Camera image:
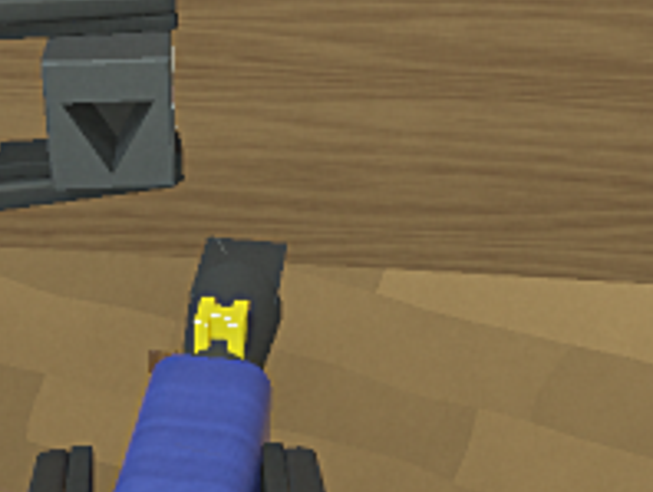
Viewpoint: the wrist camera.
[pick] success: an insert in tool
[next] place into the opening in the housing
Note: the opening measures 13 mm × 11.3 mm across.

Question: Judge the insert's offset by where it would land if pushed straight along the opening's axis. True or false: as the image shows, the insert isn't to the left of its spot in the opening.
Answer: True
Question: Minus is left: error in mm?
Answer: 19.6 mm
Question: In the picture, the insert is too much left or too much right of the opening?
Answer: Too much right
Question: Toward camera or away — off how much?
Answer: 20.7 mm away from the camera.
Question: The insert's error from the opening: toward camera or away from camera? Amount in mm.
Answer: Away from camera, 20.7 mm.
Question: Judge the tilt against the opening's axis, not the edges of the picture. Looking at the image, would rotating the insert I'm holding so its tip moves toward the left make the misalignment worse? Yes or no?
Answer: No
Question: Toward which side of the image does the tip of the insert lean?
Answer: Right
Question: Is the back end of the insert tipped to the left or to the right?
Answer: left
